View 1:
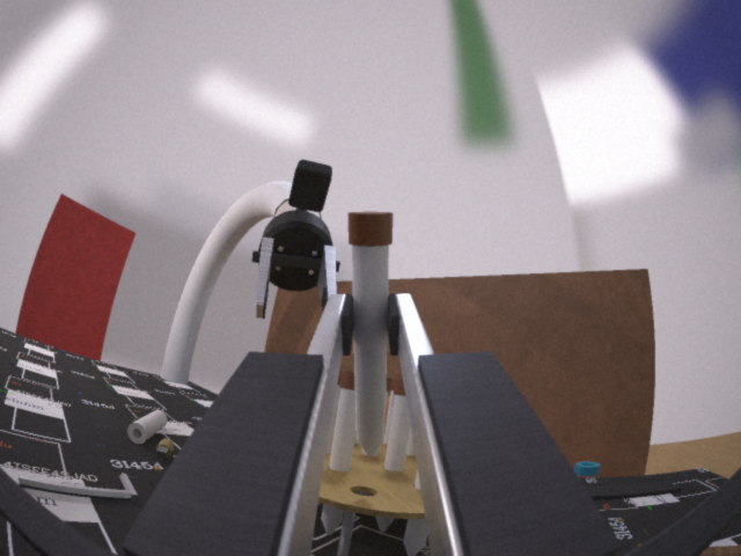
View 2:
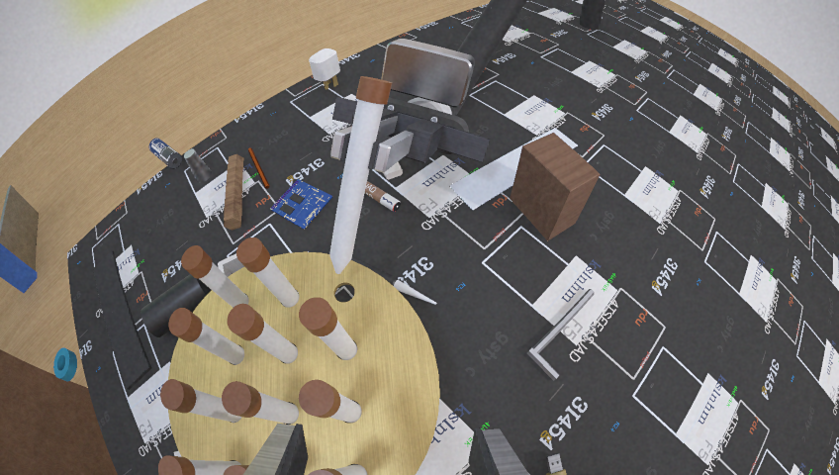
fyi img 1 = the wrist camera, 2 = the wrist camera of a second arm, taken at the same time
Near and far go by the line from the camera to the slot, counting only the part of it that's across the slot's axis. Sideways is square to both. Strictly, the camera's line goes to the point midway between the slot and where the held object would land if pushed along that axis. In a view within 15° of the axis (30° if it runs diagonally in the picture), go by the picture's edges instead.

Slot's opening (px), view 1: (364, 490)
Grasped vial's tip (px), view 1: (370, 453)
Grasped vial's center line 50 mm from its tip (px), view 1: (370, 365)
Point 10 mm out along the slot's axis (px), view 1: (367, 472)
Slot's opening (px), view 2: (344, 292)
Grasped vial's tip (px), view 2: (338, 272)
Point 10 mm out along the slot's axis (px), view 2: (340, 285)
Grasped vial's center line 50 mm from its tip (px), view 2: (352, 191)
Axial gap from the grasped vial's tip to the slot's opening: 21 mm
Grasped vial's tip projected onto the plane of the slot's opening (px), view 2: (346, 287)
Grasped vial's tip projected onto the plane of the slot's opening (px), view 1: (364, 493)
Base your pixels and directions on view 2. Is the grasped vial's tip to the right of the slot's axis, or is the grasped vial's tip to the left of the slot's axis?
Right
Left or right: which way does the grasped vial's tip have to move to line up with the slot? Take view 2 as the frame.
Left
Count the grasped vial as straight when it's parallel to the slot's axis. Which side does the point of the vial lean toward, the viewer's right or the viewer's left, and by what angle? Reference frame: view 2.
The viewer's left, 29.6°
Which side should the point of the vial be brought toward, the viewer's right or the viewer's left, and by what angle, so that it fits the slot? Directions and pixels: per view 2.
The viewer's right, 29.6°
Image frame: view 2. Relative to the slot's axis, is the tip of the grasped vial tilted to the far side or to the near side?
Near side
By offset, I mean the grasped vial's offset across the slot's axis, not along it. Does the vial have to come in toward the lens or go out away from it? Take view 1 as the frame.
out
